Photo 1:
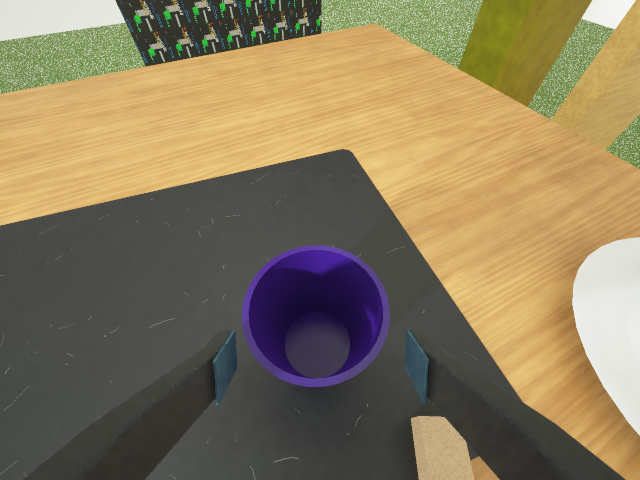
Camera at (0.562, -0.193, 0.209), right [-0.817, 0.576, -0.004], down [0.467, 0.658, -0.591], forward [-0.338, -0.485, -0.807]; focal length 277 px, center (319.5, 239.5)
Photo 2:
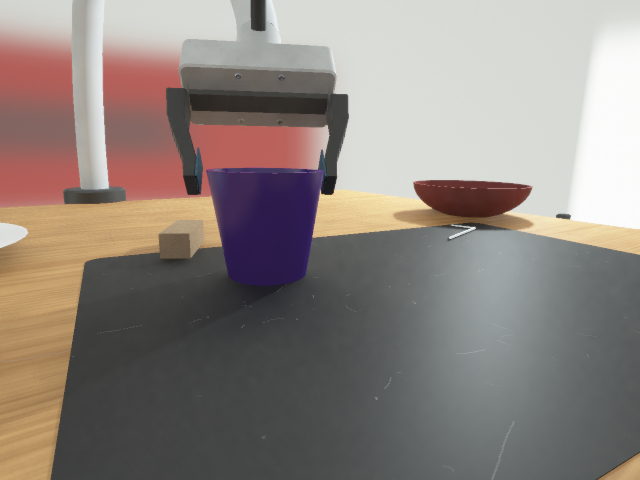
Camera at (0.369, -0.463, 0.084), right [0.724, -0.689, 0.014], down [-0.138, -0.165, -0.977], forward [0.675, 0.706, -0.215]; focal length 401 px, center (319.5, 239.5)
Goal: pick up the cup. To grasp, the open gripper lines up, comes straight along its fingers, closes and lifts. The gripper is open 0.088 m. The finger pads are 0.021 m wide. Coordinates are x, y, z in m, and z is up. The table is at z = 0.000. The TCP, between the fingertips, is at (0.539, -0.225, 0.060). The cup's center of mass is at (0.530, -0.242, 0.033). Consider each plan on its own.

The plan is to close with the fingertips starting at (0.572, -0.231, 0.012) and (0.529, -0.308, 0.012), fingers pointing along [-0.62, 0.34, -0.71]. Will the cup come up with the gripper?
No.

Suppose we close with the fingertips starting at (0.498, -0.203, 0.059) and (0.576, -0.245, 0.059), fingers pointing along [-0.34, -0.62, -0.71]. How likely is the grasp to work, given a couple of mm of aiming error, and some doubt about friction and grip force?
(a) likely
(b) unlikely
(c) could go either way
a

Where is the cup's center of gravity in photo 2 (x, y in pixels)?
(267, 226)

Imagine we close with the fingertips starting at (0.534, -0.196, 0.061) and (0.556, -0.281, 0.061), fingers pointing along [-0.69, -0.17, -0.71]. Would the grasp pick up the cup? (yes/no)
yes

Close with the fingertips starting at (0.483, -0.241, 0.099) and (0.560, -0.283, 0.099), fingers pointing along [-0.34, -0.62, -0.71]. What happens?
The fingers miss it, and close on air.

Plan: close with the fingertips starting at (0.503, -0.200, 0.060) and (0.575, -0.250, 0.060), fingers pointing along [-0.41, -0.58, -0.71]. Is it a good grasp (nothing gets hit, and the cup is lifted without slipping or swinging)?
Yes.

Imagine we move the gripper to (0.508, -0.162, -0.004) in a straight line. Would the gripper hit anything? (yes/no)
yes

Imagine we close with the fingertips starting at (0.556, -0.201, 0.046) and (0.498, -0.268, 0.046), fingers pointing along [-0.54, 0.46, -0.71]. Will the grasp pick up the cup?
Yes.

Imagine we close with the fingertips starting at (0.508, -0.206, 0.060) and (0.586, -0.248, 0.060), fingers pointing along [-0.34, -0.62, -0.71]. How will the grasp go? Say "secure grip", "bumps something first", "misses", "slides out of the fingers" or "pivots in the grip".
secure grip
